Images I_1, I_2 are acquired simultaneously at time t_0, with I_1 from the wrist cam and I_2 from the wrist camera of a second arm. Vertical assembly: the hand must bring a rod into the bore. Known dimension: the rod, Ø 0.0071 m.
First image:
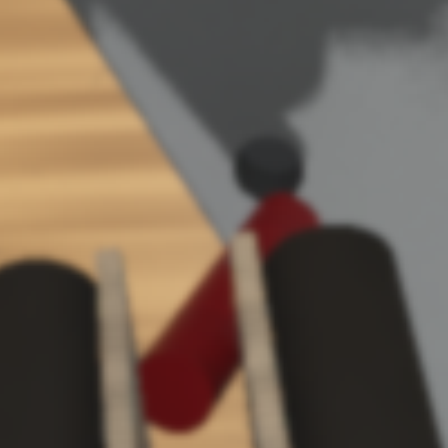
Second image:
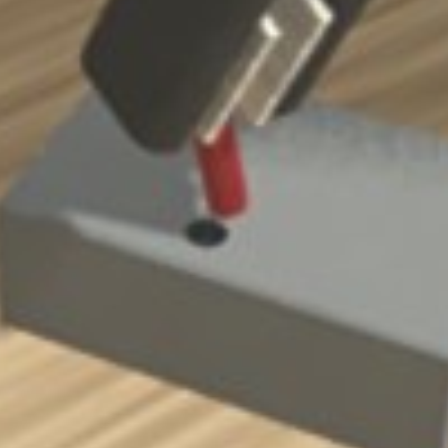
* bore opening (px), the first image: (268, 170)
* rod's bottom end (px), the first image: (286, 227)
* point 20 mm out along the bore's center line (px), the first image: (250, 258)
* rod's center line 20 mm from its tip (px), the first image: (224, 316)
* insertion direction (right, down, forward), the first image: [0.18, -0.31, 0.93]
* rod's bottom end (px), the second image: (228, 203)
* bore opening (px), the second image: (206, 233)
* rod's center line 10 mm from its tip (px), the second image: (219, 160)
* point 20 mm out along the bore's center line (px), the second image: (209, 140)
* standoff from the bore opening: 7.6 mm
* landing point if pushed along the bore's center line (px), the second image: (226, 237)
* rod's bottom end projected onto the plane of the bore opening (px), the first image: (291, 195)
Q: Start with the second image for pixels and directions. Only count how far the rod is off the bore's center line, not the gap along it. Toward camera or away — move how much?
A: 0.8 mm away from the camera.
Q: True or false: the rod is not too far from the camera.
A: True
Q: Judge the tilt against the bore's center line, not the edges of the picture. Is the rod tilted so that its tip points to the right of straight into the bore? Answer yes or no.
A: yes
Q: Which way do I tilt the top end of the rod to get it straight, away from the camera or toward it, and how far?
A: Away from the camera, 5 degrees
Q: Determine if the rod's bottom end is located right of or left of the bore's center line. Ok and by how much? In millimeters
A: 3.4 mm right
